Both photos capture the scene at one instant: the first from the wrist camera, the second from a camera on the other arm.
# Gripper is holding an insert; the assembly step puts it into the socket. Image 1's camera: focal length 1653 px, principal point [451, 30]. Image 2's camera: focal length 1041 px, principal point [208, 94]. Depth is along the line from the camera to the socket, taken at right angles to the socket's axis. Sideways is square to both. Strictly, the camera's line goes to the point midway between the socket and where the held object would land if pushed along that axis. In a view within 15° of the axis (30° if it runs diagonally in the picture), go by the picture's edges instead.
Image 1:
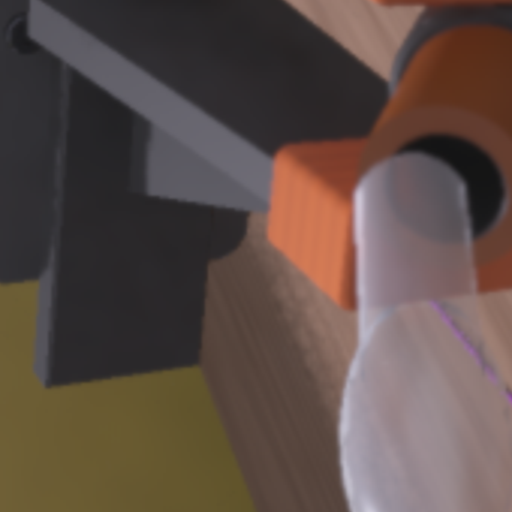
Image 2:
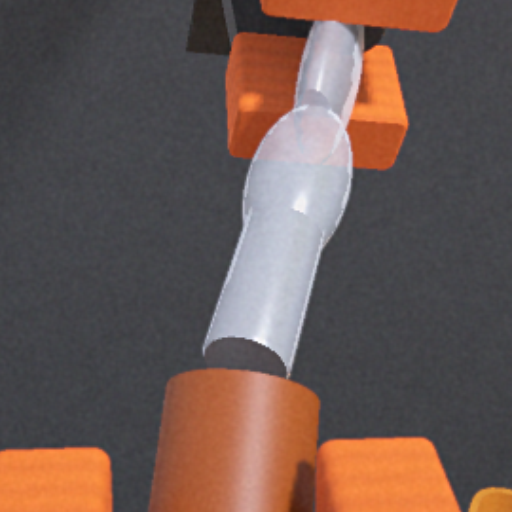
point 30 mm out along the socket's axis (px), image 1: [342, 425]
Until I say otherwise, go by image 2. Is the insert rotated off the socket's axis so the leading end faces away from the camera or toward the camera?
toward
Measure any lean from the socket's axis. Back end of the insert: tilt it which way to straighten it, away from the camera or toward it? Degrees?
Toward the camera, 16°
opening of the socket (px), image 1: [445, 189]
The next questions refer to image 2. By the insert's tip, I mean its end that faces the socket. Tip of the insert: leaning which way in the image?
Left
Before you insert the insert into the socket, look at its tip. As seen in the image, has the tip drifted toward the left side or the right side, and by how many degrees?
The left side, 9 degrees
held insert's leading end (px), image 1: [410, 195]
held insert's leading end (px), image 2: [245, 364]
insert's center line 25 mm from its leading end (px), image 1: [428, 450]
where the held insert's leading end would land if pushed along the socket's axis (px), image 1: [416, 182]
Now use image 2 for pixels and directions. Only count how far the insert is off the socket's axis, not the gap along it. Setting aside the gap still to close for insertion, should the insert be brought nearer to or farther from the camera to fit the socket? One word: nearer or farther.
farther
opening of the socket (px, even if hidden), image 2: [242, 395]
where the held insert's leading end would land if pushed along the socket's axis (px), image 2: [242, 387]
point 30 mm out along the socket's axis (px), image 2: [271, 116]
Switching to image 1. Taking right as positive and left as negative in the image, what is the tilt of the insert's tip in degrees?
-18°
